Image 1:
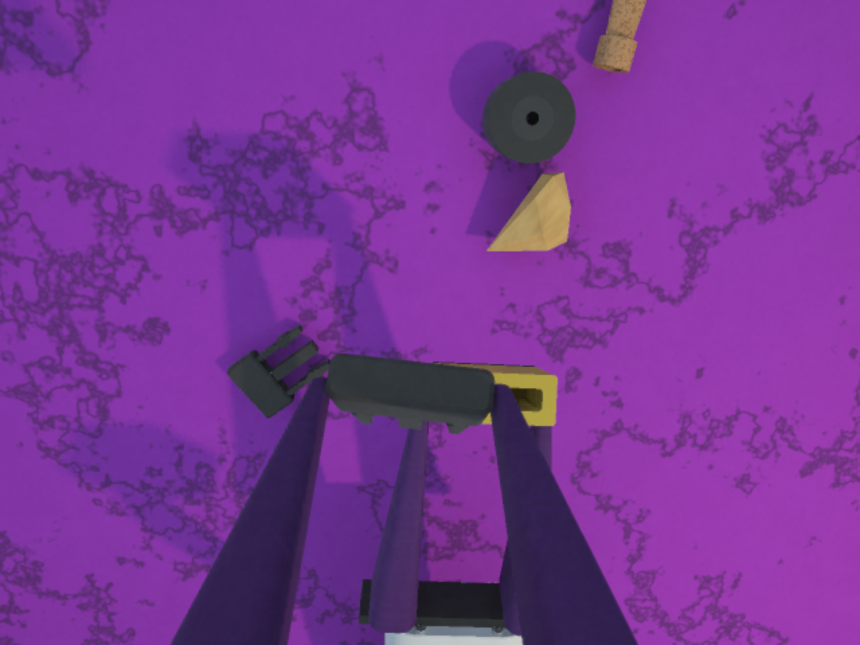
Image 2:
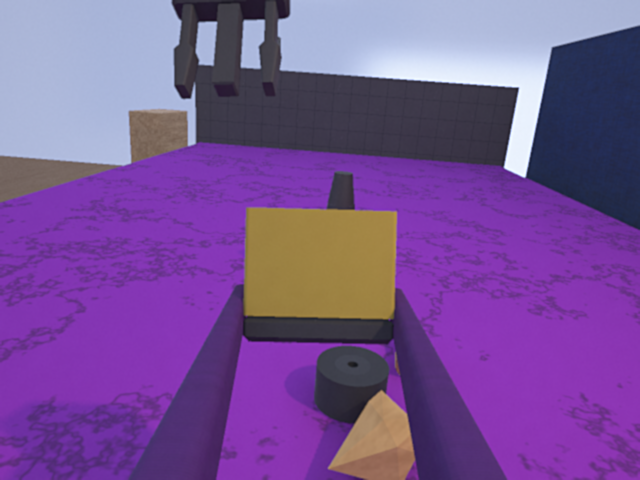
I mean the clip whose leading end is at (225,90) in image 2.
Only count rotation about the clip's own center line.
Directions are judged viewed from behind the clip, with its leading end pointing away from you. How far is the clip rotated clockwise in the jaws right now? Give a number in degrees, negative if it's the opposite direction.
5
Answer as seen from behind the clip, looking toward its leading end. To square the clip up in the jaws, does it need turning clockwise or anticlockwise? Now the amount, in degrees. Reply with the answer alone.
5 degrees anticlockwise
